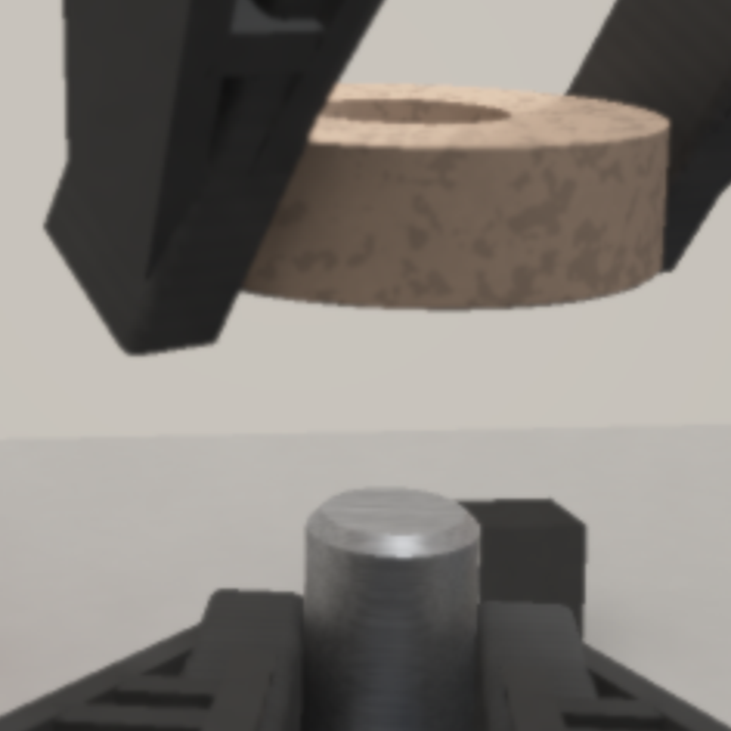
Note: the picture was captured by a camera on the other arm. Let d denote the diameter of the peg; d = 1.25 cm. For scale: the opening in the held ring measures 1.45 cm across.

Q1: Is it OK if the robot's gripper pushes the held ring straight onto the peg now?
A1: Yes. It's lined up and straight, so guide it straight on.
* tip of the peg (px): (393, 510)
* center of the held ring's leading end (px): (402, 253)
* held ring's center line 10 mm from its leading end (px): (406, 111)
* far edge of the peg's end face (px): (394, 487)
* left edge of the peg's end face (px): (322, 507)
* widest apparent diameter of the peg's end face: 143 px
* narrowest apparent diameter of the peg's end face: 47 px
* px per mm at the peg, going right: 14.0
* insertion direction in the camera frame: [-0.02, 0.99, 0.14]
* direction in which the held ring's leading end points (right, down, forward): [-0.02, 0.99, 0.14]
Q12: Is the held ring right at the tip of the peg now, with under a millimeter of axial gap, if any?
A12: no
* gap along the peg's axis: 18.7 mm
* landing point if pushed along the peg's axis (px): (393, 510)
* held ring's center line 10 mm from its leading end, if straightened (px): (406, 111)
